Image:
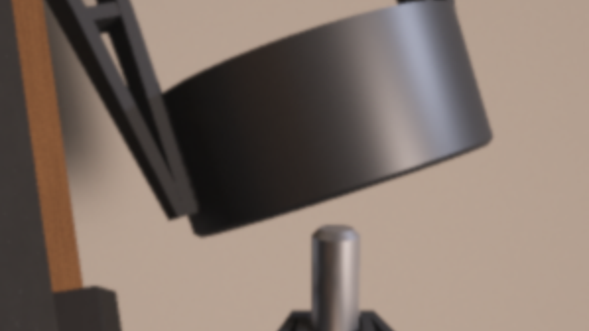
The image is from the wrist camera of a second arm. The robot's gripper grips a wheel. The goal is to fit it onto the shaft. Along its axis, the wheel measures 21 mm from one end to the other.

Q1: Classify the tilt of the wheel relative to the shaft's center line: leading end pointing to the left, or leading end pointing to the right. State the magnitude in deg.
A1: right, 19°
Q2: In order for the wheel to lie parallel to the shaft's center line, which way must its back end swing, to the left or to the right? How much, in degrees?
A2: right, 19°
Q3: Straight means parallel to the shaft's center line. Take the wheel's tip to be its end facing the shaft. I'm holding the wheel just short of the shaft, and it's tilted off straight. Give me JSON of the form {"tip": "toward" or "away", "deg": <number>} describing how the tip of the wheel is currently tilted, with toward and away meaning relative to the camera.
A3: {"tip": "toward", "deg": 8}
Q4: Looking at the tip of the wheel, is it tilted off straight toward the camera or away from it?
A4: Toward
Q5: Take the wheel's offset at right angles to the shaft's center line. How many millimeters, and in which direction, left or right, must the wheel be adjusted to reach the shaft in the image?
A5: 1.0 mm, left
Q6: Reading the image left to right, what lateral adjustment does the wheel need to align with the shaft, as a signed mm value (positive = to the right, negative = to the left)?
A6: -1.0 mm
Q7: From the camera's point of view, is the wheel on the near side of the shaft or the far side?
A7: The near side.
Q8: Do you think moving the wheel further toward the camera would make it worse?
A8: Yes
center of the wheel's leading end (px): [342, 190]
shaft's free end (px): [336, 228]
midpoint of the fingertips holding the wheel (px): [333, 167]
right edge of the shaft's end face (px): [353, 228]
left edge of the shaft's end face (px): [319, 227]
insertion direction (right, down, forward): [0.00, 0.97, 0.26]
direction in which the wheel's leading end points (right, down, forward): [0.31, 0.95, 0.09]
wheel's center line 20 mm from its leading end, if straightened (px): [344, 61]
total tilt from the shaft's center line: 20°
